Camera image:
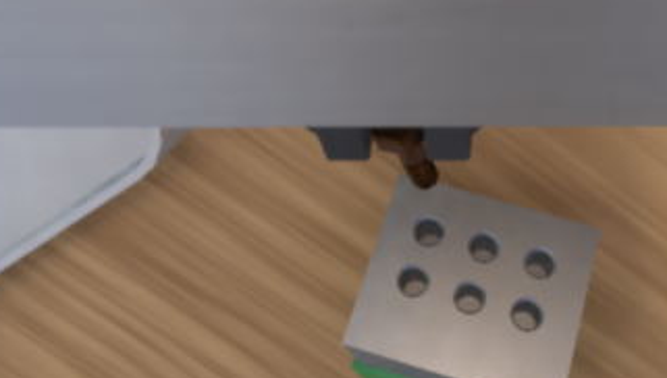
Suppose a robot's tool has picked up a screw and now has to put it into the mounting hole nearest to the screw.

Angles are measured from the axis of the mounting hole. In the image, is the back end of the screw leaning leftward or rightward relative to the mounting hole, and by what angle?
Leftward, 9°
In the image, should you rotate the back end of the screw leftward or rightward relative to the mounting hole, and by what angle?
Rightward, 9°
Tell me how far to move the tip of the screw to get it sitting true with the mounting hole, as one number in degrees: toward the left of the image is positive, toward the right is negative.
9°
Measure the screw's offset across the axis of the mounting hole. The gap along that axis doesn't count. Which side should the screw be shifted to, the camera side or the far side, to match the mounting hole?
The camera side, 1.3 mm.
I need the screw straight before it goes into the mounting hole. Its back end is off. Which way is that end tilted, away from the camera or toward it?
Away from the camera.
